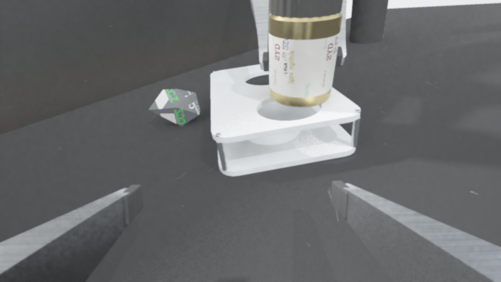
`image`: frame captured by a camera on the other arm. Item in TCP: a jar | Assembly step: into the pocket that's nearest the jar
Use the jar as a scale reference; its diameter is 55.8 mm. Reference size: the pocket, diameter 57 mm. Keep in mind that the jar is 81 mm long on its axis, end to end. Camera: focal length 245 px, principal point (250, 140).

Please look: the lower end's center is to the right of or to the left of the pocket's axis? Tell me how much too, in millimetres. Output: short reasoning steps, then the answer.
Lower end at (299, 94), pocket at (288, 106)
Gap along the axis ≈ 2.9 mm
Pushed straight in, it lands at (299, 97)
Its miss has a component of 11.0 px to the right
Scale that way ≈ 1.11 px/mm
Offset = 11.0 / 1.11 = 9.9 mm
=> Right, 9.9 mm

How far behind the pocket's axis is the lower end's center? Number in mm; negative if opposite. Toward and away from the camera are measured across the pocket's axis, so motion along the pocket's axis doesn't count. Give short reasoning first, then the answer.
Lower end at (299, 94), pocket at (288, 106)
Gap along the axis ≈ 2.9 mm
Pushed straight in, it lands at (299, 97)
Its miss has a component of 8.4 px away from the viewer
Scale that way ≈ 0.43 px/mm
Offset = 8.4 / 0.43 = 19.5 mm
=> 19.5

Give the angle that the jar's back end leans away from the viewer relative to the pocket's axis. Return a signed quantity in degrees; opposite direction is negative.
-5
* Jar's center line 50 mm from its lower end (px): (303, 37)
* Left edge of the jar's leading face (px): (271, 94)
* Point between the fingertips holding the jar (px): (301, 64)
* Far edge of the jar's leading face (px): (298, 83)
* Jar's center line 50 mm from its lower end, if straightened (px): (298, 37)
